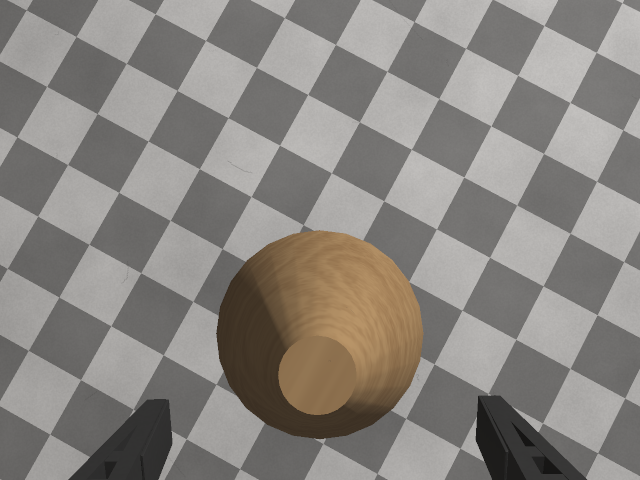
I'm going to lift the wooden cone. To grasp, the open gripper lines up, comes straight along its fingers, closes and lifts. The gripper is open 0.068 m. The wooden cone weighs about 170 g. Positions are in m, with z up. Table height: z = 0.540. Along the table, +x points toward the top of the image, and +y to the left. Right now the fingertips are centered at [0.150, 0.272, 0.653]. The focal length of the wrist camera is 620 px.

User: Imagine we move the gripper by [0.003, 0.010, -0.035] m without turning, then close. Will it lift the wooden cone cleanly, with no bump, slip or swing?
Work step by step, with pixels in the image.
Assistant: Open fingertips: [166, 383] and [409, 380]
Their height above the table: 0.078 m
Way in: clear.
The fingers overlap it by 0.028 m from their tips.
Width at the pads: 0.038 m
Once gripped, the pads press on it about 15° from head-on.
Weight: about 170 g
Center of mass: [319, 340]
The pads can hold that.
Answer: Yes

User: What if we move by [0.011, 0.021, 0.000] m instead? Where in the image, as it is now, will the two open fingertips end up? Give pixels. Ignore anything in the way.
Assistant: [77, 371] and [381, 368]

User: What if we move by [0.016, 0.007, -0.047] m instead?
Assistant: [187, 334] and [414, 331]

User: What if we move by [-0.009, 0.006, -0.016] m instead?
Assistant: [159, 445] and [434, 442]

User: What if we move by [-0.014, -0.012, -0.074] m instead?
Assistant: [259, 417] and [459, 415]
